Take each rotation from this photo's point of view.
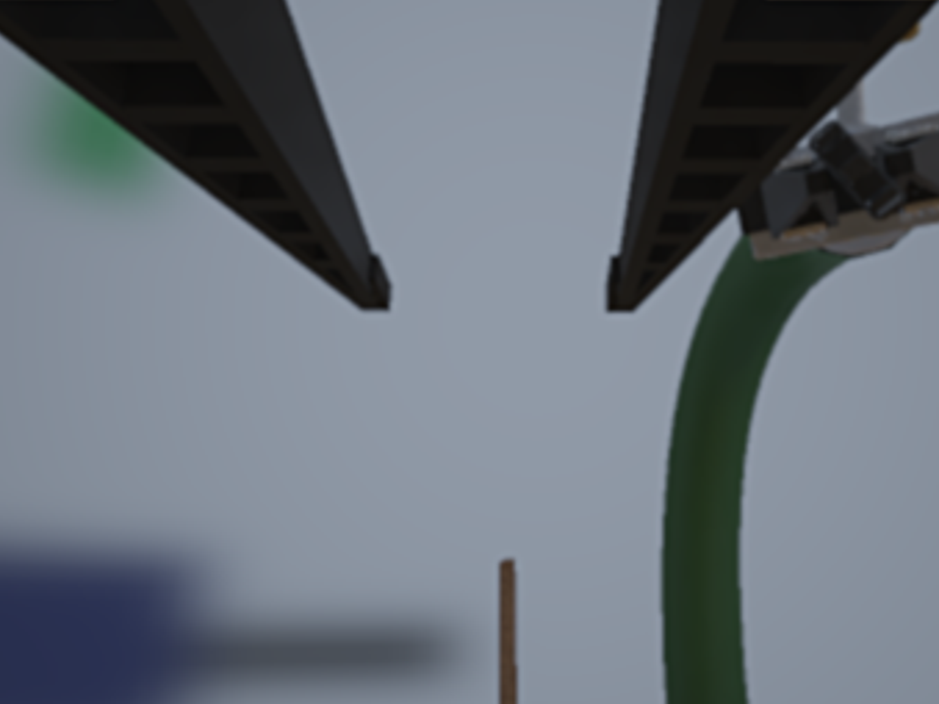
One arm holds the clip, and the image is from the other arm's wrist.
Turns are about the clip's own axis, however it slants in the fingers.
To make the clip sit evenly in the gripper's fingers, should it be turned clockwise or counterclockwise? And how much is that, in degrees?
29° clockwise
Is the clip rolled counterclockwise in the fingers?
yes
